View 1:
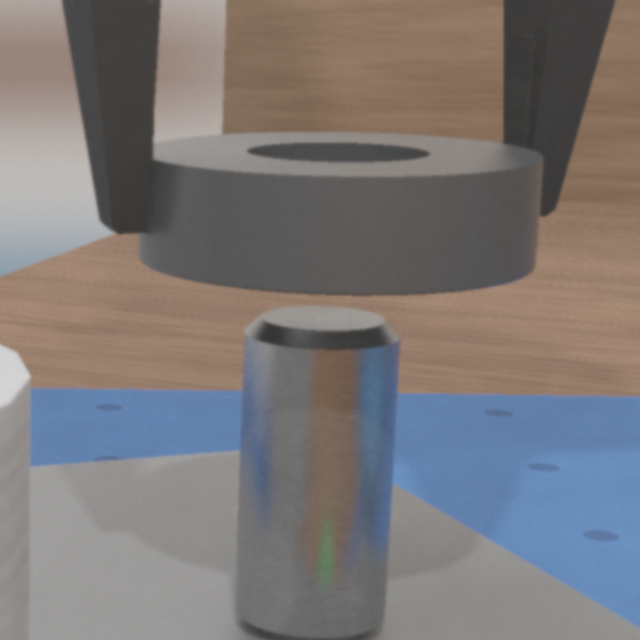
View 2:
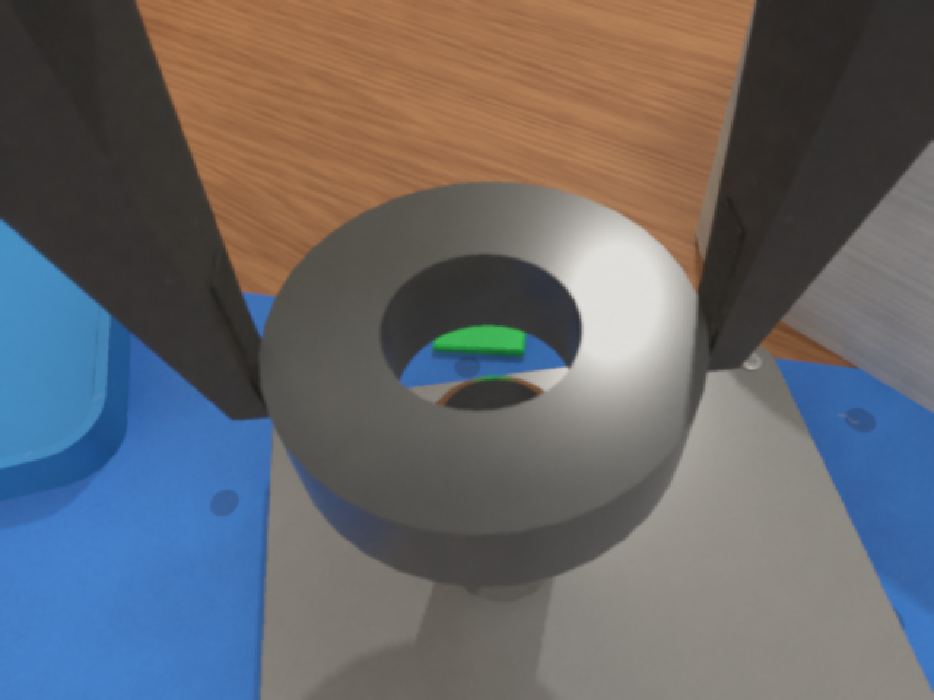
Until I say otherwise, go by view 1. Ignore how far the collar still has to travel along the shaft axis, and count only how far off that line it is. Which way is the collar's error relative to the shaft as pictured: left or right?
Right
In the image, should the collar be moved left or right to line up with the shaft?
Left
